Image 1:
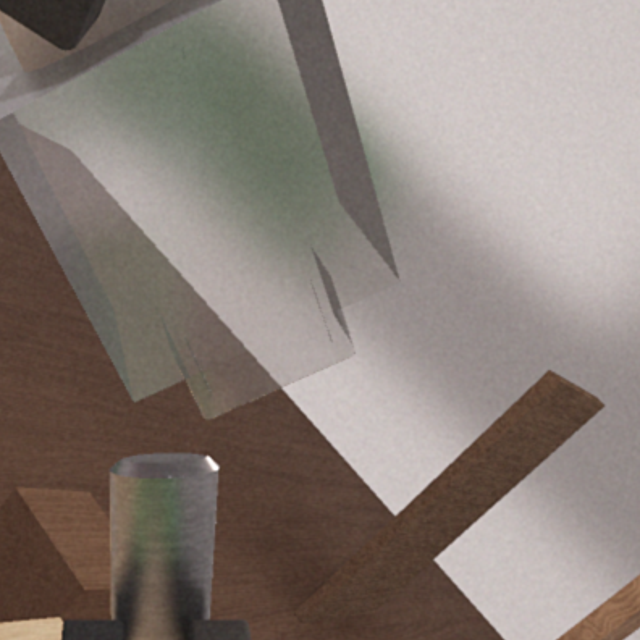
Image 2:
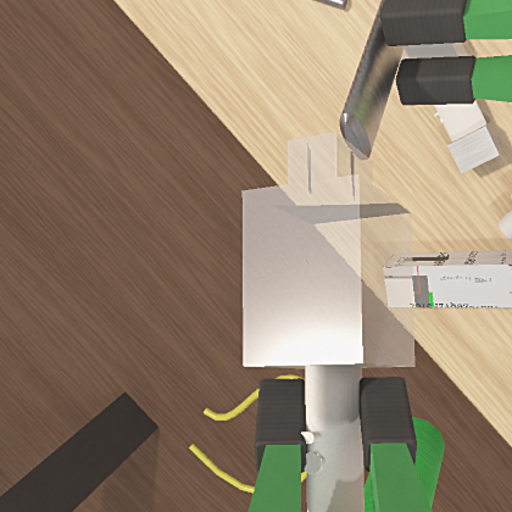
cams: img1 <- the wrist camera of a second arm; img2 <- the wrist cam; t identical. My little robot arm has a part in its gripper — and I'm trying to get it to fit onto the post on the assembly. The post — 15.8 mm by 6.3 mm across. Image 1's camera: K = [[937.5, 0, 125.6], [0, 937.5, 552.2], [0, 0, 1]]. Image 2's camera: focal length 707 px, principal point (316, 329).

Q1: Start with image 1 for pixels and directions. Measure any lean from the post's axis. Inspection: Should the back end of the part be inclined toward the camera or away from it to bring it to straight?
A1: The back end should be inclined 12° away from the camera.
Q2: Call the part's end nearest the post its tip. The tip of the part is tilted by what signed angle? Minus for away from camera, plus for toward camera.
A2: -12°
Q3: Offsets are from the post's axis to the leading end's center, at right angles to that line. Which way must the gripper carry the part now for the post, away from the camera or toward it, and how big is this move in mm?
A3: Away from the camera, 1.0 mm.
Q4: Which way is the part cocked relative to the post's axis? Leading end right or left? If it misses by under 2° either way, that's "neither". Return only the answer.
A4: right
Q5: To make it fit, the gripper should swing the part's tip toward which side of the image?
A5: Left
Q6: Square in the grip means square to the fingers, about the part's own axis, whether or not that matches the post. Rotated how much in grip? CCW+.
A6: +25°
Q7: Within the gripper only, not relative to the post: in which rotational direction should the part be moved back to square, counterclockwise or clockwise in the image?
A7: Clockwise
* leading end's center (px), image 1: (270, 367)
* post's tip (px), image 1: (164, 458)
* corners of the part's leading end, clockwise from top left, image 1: (191, 379), (333, 314), (357, 355), (205, 422)
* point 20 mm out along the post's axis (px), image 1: (167, 321)
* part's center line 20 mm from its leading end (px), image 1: (216, 234)
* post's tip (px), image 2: (353, 142)
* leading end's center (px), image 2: (331, 150)
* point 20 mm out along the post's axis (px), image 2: (331, 210)
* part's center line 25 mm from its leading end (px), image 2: (333, 268)
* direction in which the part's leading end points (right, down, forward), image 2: [-0.01, -1.00, 0.08]
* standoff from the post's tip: 14.5 mm
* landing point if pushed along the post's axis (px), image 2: (349, 99)
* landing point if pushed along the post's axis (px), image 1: (261, 465)
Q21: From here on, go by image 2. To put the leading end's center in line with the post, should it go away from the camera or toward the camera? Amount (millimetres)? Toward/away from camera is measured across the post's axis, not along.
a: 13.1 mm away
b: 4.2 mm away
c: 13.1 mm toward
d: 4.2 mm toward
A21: a
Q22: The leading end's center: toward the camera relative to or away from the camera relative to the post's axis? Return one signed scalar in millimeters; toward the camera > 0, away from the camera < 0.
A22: 13.1
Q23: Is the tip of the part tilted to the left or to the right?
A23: The tip is tilted to the left.
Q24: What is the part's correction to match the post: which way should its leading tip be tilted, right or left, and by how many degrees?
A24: Right, 19 degrees
